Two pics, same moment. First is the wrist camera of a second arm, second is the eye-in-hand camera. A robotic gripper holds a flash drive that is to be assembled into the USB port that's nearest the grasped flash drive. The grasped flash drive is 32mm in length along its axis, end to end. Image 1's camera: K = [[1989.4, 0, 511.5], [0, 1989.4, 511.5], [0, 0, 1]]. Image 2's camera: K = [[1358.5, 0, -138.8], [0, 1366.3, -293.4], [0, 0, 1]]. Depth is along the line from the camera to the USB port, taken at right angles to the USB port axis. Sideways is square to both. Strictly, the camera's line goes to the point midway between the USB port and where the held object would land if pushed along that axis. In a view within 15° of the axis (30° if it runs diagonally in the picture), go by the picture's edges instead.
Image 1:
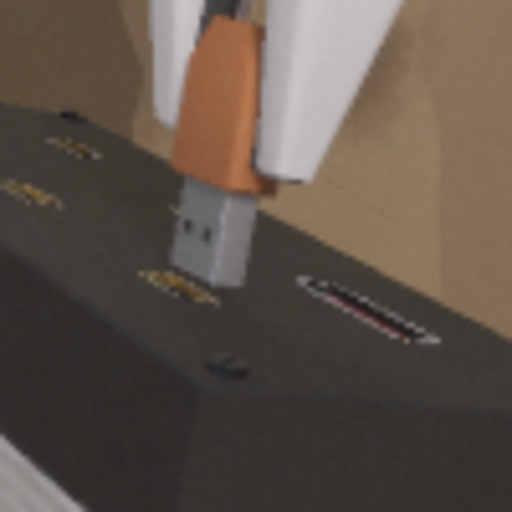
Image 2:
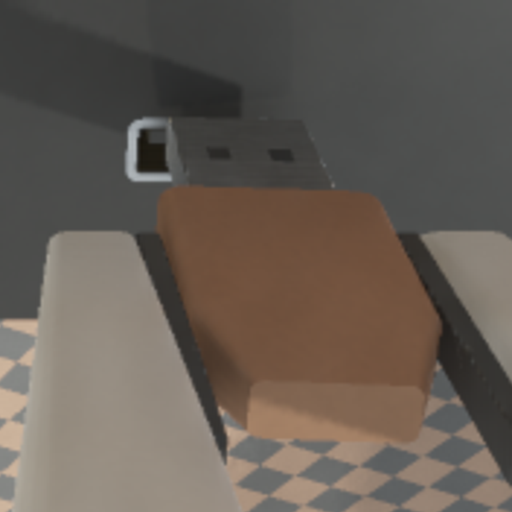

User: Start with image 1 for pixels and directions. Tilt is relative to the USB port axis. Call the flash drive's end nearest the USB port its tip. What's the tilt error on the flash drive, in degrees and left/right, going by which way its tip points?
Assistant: 2° right
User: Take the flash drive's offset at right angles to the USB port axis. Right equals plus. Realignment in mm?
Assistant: -3.2 mm
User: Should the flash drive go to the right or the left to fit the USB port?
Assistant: It should go to the left.
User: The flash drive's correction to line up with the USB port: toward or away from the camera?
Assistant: Away
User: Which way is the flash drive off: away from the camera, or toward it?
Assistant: toward
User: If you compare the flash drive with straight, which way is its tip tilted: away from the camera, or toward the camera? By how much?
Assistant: Toward the camera, 2 degrees
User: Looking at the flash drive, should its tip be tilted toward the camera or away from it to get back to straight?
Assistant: away
